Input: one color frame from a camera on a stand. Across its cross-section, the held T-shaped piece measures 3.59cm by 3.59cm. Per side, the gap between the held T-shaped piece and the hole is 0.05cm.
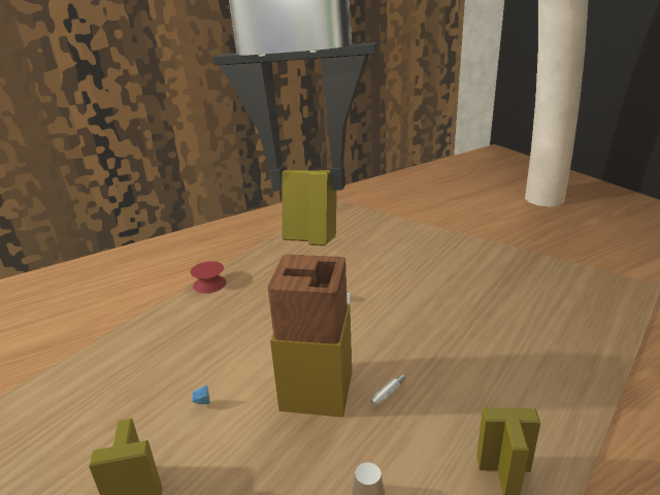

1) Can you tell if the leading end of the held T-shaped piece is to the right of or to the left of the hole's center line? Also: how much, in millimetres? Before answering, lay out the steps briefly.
Lower end at (307, 240), hole at (308, 272)
Gap along the axis ≈ 24.9 mm
Pushed straight in, it lands at (309, 269)
Its miss has a component of 1.7 px right
Scale that way ≈ 1.32 px/mm
Offset = 1.7 / 1.32 = 1.3 mm
Answer: 1.3 mm right

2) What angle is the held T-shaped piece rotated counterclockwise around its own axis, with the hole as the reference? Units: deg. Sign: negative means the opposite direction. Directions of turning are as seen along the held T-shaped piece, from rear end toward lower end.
-2

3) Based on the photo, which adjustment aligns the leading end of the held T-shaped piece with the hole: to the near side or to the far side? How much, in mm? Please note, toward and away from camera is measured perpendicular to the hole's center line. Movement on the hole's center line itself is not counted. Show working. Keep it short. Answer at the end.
Lower end at (307, 240), hole at (308, 272)
Gap along the axis ≈ 24.9 mm
Pushed straight in, it lands at (309, 269)
Its miss has a component of 3.0 px to the far side
Scale that way ≈ 0.68 px/mm
Offset = 3.0 / 0.68 = 4.4 mm
Answer: 4.4 mm to the near side

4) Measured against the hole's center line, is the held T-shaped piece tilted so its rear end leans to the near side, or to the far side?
far side

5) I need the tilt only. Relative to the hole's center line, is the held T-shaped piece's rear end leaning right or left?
right

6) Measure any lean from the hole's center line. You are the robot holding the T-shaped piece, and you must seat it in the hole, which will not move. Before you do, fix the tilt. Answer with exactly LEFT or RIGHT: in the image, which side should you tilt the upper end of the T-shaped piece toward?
LEFT

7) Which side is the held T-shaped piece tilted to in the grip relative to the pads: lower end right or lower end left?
left

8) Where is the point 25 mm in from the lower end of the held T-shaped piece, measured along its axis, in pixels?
(307, 206)

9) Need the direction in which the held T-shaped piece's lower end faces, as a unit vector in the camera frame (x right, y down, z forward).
[-0.02, 0.98, 0.20]

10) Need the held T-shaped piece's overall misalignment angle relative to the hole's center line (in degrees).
18
